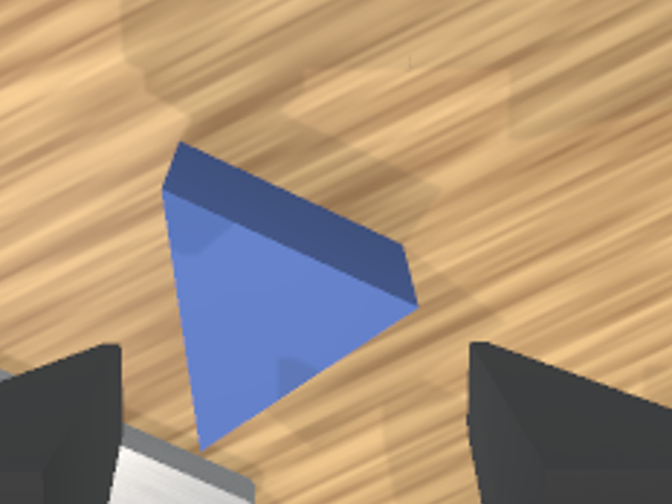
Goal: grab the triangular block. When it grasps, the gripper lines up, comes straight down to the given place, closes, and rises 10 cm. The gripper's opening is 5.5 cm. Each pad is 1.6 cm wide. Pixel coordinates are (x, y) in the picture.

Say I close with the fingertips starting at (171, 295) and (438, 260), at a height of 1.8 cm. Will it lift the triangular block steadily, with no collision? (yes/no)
yes
